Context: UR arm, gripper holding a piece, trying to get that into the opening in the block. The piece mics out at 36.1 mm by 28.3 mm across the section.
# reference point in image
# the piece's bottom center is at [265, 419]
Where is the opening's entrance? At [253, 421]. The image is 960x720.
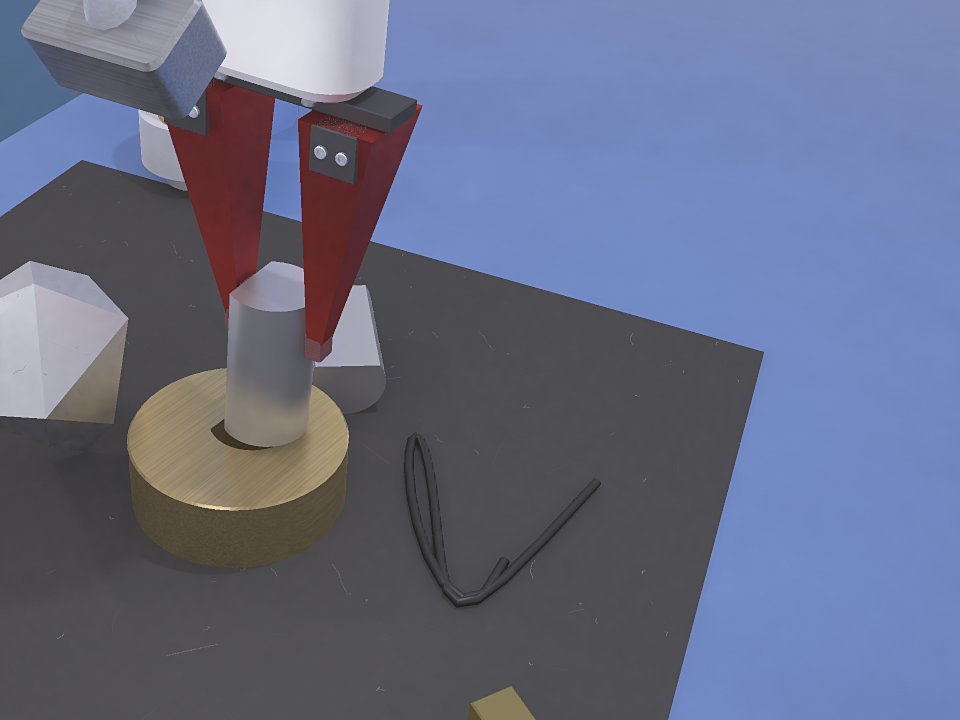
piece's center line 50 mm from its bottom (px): [271, 320]
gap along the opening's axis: 2 mm
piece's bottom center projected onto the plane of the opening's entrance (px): [265, 421]
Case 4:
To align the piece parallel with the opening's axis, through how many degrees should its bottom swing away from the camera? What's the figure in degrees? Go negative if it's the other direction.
1
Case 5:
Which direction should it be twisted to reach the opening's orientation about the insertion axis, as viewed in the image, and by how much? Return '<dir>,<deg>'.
clockwise,8
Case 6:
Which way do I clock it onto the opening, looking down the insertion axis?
Clockwise
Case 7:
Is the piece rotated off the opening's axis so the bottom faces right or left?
left
